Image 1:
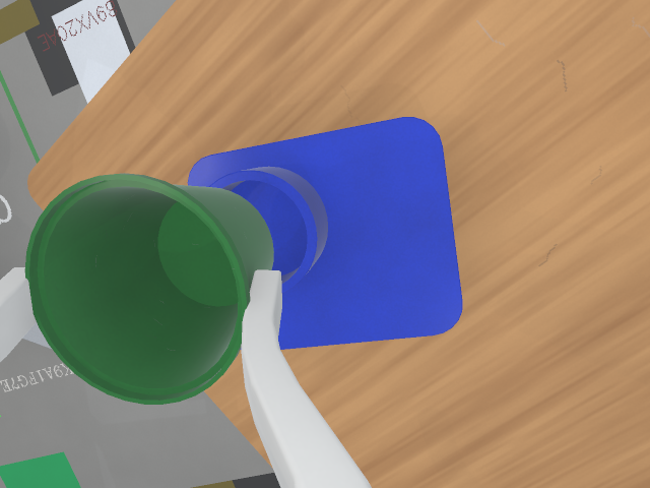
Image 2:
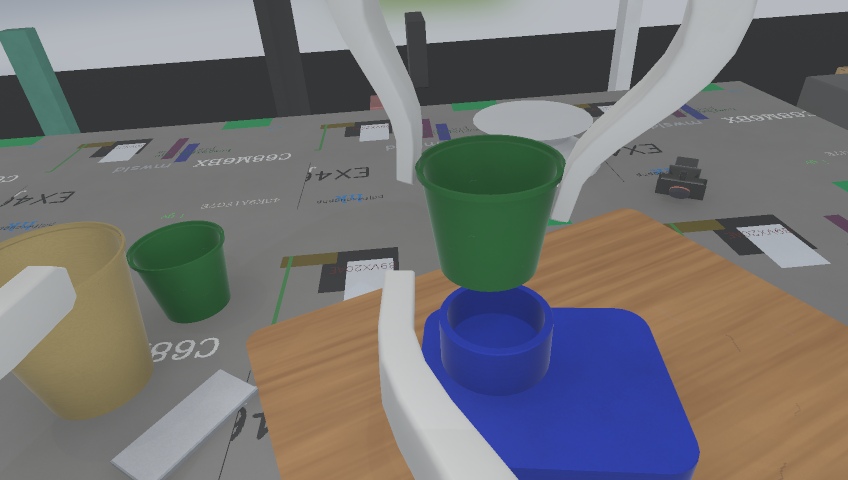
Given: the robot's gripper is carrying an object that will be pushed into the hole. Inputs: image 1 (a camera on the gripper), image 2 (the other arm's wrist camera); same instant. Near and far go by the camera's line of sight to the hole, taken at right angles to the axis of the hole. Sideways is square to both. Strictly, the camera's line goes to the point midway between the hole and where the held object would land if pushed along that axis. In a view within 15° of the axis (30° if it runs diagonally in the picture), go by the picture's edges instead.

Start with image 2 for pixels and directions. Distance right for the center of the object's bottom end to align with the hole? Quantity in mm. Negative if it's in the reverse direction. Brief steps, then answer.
Leading end at (488, 261), hole at (495, 313)
Gap along the axis ≈ 23.0 mm
Pushed straight in, it lands at (487, 310)
Its miss has a component of 8.0 px left
Scale that way ≈ 2.65 px/mm
Offset = 8.0 / 2.65 = 3.0 mm
Answer: 3.0
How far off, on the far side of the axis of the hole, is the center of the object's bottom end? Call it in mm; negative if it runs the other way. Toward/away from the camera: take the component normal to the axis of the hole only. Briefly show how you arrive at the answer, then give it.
Image 2: leading end at (488, 261), hole at (495, 313)
Image 1: leading end at (213, 249), hole at (252, 236)
Let g be the gap along the axis, d the offset away from image 2's camera, and s the offset to the right in image 2
s ≈ -3.0 mm
In image 2 it looks 18.4 mm out along the axis: 0.76 g + 0.65 d + 0.01 s = 18.4
In image 1 it looks -2.6 mm across the axis (down is positive): -0.91 d + 0.4 s = -2.6
Solving: g = 22.9 mm, d = 1.5 mm
Answer: 1.5
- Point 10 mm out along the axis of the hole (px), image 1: (241, 243)
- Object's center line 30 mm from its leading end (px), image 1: (155, 282)
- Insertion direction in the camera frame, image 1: [0.18, -0.22, 0.96]
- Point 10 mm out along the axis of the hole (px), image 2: (495, 292)
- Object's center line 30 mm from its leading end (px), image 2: (488, 186)
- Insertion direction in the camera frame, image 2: [0.06, 0.84, 0.54]
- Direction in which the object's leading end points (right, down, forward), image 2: [0.06, 0.84, 0.54]
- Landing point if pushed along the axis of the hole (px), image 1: (242, 233)
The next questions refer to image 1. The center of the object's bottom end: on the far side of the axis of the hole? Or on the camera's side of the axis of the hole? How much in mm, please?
Far side, 2.2 mm
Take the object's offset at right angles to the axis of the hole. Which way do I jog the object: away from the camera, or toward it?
toward
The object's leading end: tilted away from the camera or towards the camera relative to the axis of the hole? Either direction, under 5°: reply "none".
none
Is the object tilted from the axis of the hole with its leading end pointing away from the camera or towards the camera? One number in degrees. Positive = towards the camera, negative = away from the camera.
0
